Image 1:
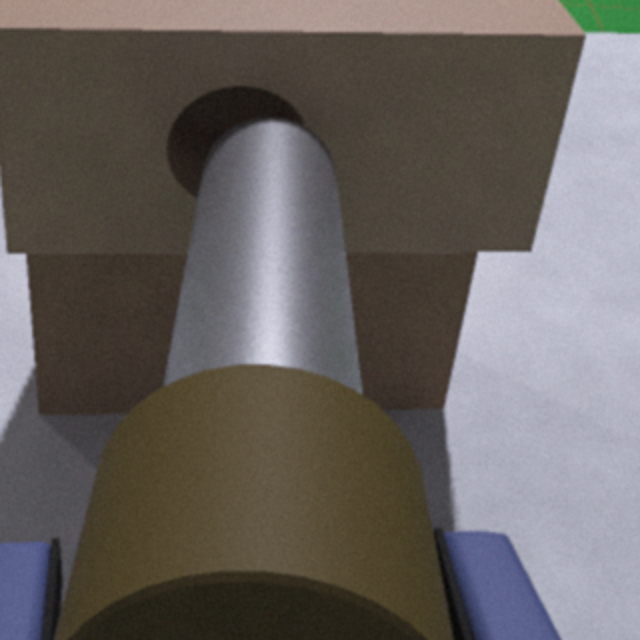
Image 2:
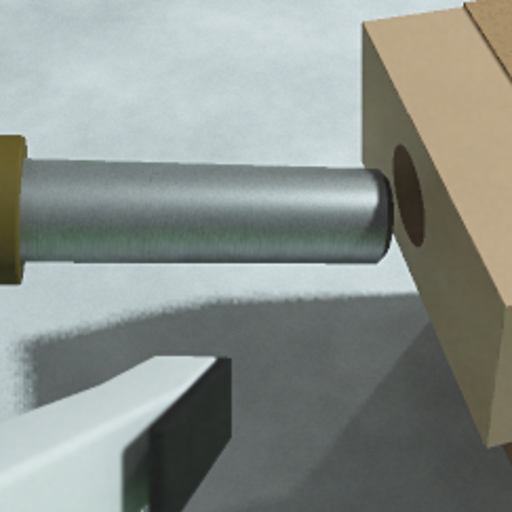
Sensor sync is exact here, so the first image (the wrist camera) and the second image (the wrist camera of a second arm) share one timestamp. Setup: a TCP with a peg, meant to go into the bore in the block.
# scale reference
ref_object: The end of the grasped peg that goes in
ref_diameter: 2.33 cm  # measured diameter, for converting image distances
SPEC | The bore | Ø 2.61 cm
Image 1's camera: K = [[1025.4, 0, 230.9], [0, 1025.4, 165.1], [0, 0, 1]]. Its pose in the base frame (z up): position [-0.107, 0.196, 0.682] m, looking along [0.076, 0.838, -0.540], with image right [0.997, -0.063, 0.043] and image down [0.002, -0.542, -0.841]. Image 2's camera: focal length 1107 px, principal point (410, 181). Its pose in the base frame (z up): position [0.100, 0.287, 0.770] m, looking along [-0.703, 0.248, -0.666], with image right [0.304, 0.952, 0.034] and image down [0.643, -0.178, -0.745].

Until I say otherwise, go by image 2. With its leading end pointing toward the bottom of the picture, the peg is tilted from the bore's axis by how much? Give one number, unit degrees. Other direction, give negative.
+12
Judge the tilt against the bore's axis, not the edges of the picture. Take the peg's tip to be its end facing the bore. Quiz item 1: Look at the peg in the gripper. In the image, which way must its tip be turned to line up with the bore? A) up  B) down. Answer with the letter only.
A
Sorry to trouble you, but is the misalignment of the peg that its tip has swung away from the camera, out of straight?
Yes
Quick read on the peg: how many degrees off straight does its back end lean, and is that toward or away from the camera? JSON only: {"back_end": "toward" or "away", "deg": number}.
{"back_end": "toward", "deg": 2}
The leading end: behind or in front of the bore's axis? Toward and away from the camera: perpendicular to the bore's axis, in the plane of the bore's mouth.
in front
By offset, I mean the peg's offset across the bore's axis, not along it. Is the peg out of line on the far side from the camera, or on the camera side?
On the camera side, 3.3 mm.
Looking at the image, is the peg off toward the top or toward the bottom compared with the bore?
It's off toward the bottom of the image.
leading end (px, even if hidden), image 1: (269, 174)
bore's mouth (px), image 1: (238, 149)
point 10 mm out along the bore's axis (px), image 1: (242, 179)
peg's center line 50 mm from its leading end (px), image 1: (264, 326)
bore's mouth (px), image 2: (408, 195)
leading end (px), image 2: (383, 216)
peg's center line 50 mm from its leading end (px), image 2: (174, 212)
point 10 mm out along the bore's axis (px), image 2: (369, 203)
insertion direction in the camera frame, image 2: [0.95, -0.18, 0.25]
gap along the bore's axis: 7.9 mm
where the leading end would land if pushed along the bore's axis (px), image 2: (414, 210)
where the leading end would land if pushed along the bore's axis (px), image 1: (265, 151)
